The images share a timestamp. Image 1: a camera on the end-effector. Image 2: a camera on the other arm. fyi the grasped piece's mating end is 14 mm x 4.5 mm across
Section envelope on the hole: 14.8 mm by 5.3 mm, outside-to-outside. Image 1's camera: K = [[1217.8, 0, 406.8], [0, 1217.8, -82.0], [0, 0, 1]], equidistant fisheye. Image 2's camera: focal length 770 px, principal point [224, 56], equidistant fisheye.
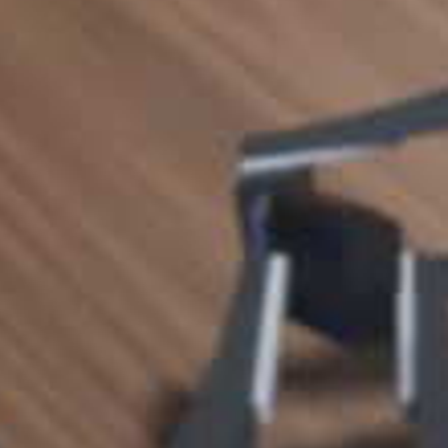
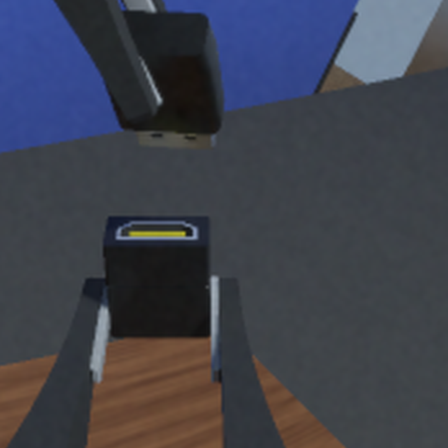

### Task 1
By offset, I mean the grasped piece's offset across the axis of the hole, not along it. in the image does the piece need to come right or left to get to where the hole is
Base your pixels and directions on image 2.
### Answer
left

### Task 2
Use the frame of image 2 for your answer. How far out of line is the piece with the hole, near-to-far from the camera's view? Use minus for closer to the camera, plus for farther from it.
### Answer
-1.9 mm

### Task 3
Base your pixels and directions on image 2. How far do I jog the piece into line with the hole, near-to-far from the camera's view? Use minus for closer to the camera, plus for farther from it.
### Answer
+1.9 mm

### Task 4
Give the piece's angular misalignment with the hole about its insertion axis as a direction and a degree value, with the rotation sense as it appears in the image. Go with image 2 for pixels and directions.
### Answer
clockwise 9 deg

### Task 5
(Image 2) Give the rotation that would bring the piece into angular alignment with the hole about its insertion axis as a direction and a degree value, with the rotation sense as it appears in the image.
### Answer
anticlockwise 9 deg

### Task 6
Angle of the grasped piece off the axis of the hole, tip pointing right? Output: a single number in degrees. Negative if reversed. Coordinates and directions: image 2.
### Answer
7

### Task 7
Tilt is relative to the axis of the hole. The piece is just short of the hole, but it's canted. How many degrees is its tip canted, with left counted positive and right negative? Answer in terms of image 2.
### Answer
-7°

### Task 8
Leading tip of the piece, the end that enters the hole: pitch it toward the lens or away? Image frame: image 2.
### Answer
Toward the lens
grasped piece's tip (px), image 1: [264, 240]
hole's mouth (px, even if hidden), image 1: [275, 242]
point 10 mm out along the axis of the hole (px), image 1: [268, 255]
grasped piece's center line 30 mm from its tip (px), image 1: [369, 281]
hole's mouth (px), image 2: [157, 230]
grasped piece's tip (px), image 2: [178, 138]
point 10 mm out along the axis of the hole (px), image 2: [155, 187]
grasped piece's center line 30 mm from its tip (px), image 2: [154, 39]
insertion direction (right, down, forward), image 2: [0.00, 0.95, 0.32]
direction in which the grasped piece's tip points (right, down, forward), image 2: [0.08, 0.60, 0.80]
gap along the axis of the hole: 21.5 mm
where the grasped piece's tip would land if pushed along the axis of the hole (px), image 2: [181, 234]
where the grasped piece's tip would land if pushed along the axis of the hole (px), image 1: [280, 212]
